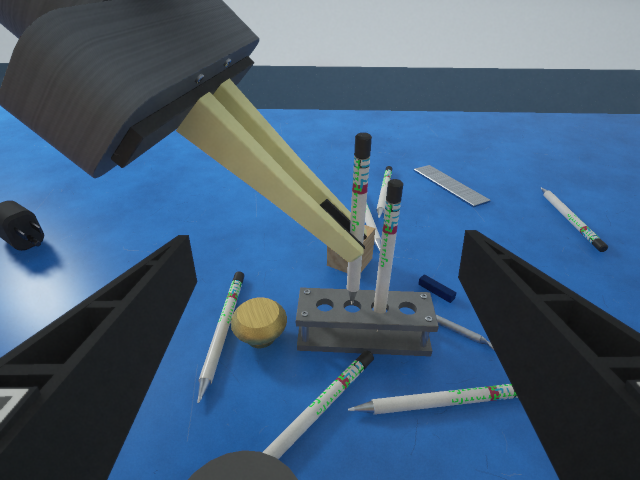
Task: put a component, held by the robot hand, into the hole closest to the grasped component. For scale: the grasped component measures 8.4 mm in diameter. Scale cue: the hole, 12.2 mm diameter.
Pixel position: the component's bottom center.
[351, 304]

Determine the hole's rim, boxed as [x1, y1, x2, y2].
[343, 299, 361, 312]

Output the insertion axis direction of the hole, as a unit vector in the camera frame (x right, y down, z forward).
[0.00, 0.81, 0.58]

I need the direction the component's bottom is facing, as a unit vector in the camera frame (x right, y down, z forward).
[0.00, 0.81, 0.58]

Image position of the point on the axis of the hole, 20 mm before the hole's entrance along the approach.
[353, 283]

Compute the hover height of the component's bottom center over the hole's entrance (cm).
0.10 cm

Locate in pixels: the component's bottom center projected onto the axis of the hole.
[352, 304]

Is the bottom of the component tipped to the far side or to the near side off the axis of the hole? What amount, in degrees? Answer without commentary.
0°

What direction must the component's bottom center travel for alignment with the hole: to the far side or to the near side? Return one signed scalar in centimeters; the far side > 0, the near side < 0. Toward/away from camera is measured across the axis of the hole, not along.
-0.06

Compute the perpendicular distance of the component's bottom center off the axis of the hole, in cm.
0.07 cm
